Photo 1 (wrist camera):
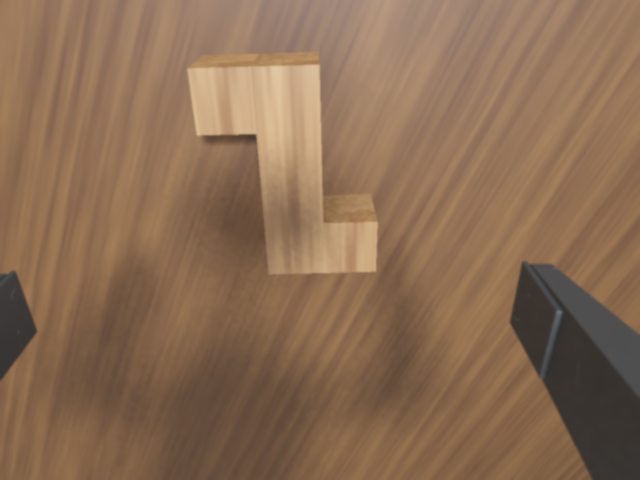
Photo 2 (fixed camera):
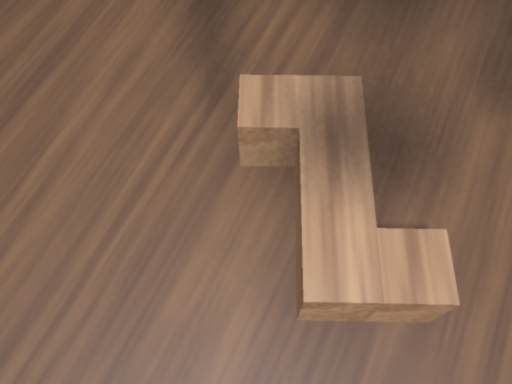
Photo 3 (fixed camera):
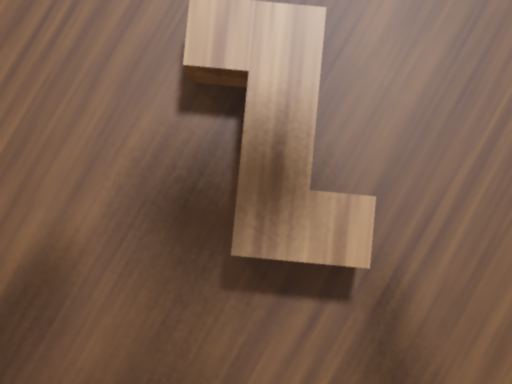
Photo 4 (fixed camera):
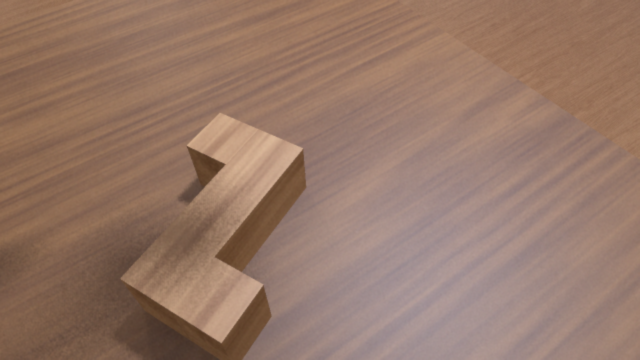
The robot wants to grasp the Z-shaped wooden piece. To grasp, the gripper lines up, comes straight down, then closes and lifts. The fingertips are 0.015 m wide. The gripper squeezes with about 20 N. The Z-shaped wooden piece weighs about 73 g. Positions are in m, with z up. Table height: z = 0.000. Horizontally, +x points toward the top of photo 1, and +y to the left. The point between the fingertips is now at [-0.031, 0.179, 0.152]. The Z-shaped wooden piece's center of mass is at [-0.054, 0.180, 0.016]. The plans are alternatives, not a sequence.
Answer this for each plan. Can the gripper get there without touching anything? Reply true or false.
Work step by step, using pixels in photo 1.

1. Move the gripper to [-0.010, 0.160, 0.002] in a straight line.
Path of the gripper's tip: [271, 297] to [335, 61]
Height above the table: 0.152 m to 0.002 m
After 0.124 m, a finger hits the Z-shaped wooden piece at [200, 67].
Answer: false

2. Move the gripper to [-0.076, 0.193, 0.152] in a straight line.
Path of the gripper's tip: [271, 297] to [221, 446]
Height above the table: 0.152 m to 0.152 m
Nothing is in the way.
Answer: true
